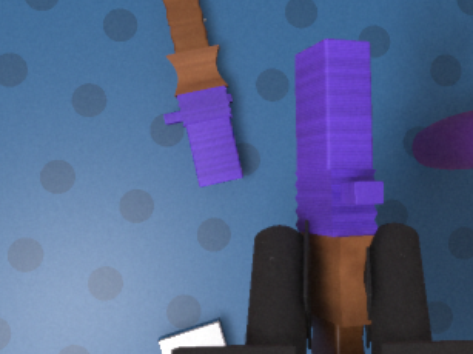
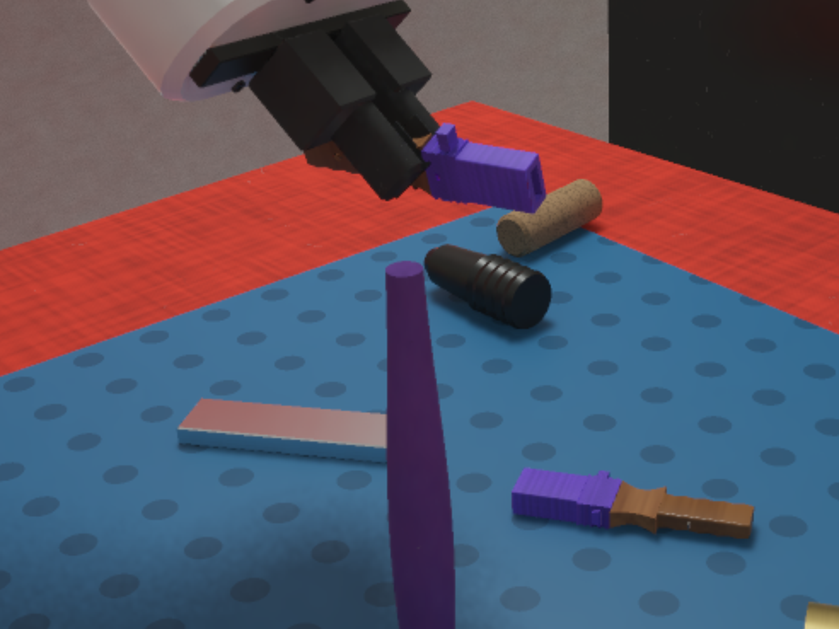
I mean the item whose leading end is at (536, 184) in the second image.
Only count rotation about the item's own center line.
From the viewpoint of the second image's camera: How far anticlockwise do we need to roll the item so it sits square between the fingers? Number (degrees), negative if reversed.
-23.4
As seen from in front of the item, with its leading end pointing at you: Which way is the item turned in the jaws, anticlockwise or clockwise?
Anticlockwise
